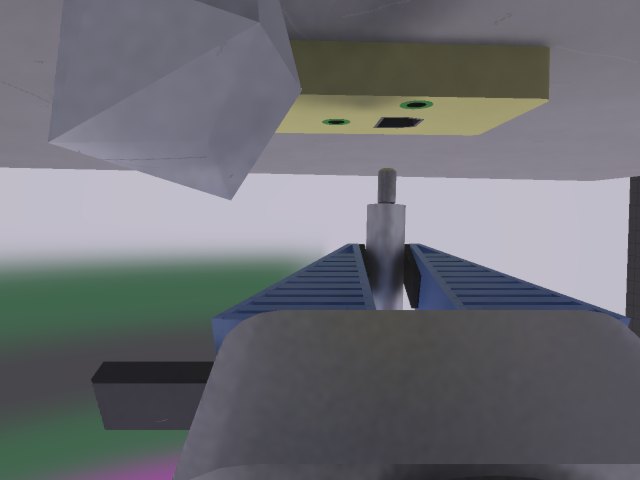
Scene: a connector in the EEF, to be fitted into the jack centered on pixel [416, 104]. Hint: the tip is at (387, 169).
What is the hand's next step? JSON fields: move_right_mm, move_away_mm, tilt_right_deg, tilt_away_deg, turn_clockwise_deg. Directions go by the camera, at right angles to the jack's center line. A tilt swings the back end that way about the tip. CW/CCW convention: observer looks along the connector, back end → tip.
{"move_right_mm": 8.3, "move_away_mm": -5.1, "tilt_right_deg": 1, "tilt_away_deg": 3, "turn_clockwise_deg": 0}
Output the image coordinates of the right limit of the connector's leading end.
(393, 169)
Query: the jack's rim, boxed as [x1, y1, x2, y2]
[406, 102, 426, 107]
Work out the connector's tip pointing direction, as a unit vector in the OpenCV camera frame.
[0.03, -1.00, 0.00]
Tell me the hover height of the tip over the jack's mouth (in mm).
17.6
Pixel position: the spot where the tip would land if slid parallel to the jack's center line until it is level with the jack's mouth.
(387, 110)
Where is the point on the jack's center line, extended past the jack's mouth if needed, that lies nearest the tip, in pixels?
(415, 166)
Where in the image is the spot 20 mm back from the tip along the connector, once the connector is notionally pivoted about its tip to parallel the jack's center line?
(386, 234)
